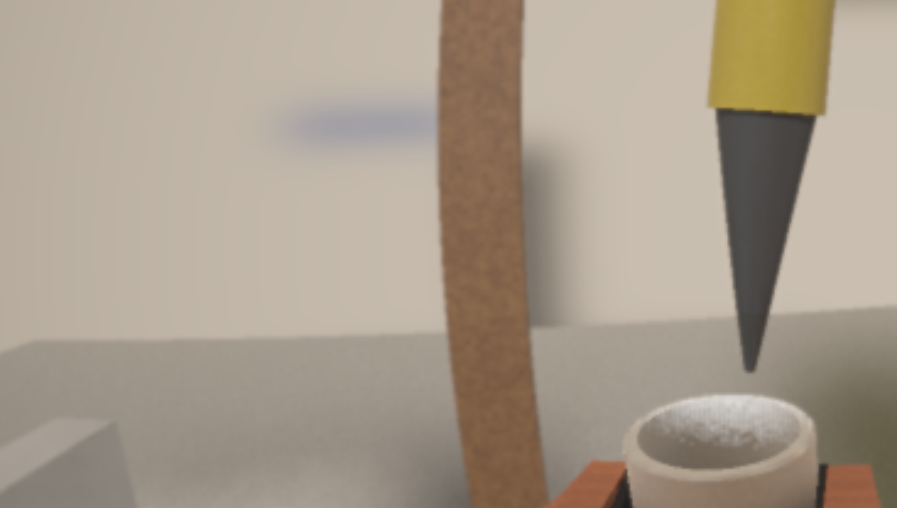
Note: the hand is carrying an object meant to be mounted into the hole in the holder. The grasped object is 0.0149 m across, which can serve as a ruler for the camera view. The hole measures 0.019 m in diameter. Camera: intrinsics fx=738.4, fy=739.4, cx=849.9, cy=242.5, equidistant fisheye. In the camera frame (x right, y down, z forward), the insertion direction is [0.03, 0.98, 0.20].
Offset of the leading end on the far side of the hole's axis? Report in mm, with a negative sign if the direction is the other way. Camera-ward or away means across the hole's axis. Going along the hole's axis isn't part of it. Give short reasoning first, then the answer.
Leading end at (749, 370), hole at (718, 430)
Gap along the axis ≈ 2.0 mm
Pushed straight in, it lands at (750, 385)
Its miss has a component of 42.9 px away from the camera
Scale that way ≈ 3.21 px/mm
Offset = 42.9 / 3.21 = 13.4 mm
Answer: 13.4
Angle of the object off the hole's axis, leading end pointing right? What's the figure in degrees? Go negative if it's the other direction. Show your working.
Leading end at (749, 370)
30 mm back along its center line: (764, 140)
If it were straight, that would be at (735, 140)
The difference has a component of 28.4 px right
At about 8.05 px/mm, that's 28.4 / 8.05 = 3.5 mm
Its tail end leans asin(3.5 / 30) = 7° that way, so its leading end points left
Answer: -7
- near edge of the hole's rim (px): (720, 469)
